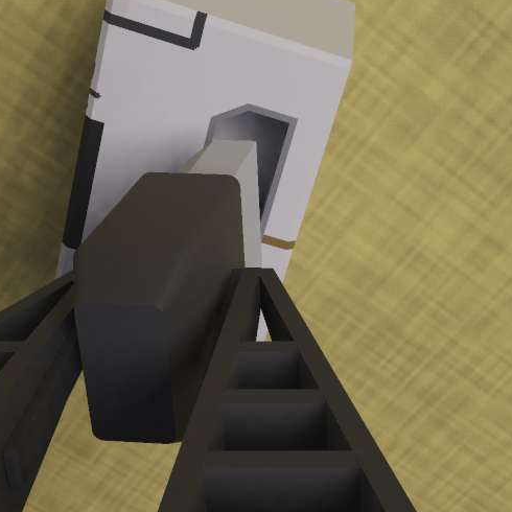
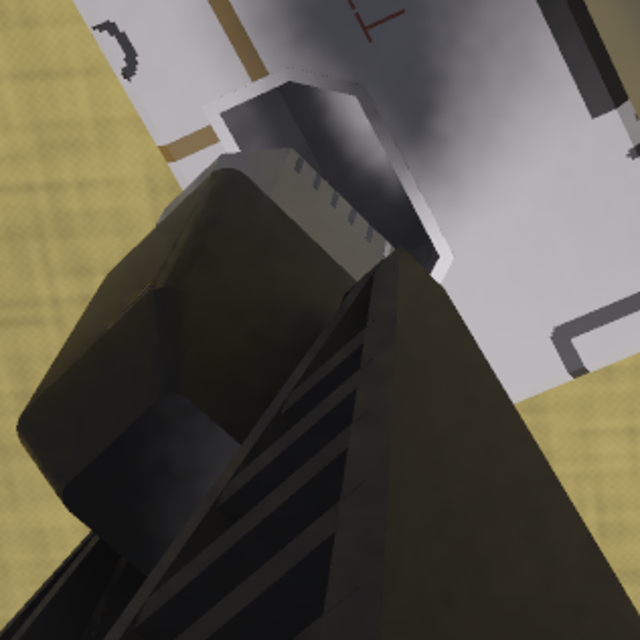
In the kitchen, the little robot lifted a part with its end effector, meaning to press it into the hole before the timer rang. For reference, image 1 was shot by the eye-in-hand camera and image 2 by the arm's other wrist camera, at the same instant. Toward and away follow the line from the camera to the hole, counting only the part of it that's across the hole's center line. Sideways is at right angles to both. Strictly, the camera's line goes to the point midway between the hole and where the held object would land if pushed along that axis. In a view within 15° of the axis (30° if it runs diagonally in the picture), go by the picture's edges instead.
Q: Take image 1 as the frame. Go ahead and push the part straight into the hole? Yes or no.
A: No. Swing the part's tail end 5 degrees to the right, pivoting on its leading end. Roll it 18 degrees clockwise, as seen from its tail end. Then push it straight in.
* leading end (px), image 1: [225, 208]
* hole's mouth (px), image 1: [238, 175]
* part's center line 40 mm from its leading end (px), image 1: [148, 338]
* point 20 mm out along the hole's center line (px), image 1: [222, 225]
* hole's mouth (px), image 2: [341, 203]
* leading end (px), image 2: [315, 260]
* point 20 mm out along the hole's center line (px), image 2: [298, 289]
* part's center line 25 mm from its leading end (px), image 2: [279, 382]
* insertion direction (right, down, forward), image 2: [0.01, -0.43, 0.90]
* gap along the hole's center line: 14.1 mm
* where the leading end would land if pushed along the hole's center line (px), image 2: [344, 202]
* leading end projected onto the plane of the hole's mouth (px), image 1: [236, 175]
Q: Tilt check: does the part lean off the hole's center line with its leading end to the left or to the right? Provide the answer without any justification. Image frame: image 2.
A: left
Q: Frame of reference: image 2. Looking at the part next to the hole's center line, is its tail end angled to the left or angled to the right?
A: right
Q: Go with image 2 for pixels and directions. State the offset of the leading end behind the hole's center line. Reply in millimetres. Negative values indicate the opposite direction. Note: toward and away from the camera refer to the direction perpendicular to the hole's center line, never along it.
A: -0.2
